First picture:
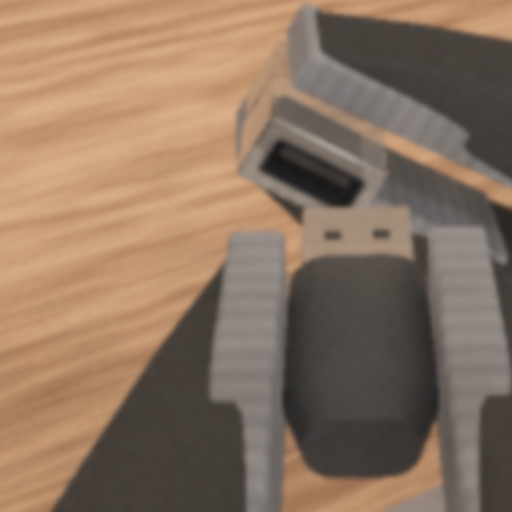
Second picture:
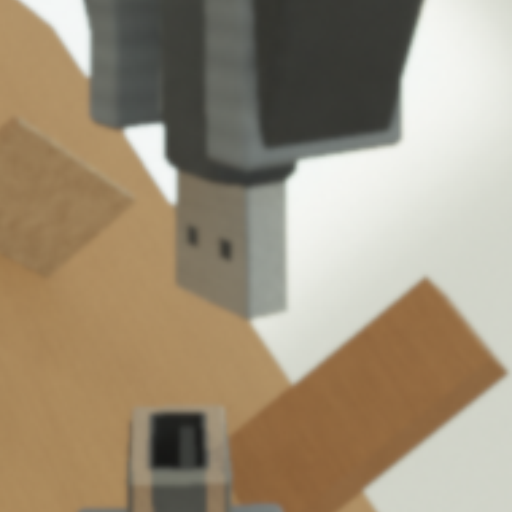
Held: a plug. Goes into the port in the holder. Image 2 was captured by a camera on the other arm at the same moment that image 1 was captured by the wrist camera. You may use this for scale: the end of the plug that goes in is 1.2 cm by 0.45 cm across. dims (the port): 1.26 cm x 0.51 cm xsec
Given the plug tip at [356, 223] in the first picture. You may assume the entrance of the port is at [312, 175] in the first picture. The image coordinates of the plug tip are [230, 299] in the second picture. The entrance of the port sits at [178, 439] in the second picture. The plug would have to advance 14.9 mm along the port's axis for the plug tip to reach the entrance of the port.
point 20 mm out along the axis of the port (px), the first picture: [308, 270]
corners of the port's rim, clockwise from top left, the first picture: [278, 137], [365, 182], [345, 213], [258, 169]
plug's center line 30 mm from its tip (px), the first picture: [360, 407]
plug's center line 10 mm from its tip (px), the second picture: [229, 191]
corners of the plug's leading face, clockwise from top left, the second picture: [174, 287], [214, 278], [290, 312], [247, 322]
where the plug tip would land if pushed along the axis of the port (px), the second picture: [232, 454]
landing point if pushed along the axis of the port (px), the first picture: [354, 157]

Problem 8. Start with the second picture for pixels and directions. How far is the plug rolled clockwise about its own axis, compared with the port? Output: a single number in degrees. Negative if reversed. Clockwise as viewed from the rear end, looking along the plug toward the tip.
-31

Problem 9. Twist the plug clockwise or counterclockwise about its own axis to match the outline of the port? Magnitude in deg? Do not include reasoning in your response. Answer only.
clockwise, 31°

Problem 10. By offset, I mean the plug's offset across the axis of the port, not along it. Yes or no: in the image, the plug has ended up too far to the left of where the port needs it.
No

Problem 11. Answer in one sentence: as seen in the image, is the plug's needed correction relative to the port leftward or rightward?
Its needed correction is leftward.

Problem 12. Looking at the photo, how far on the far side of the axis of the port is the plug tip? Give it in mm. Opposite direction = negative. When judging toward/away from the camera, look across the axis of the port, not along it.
-3.2

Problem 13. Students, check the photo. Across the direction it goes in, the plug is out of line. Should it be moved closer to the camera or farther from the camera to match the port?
Farther

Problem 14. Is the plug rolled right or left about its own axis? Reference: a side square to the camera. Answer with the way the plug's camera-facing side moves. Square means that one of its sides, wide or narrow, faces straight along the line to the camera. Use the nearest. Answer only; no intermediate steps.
right

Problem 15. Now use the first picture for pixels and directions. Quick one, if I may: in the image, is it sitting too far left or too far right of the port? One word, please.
right

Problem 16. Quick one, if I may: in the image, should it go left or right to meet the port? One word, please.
left
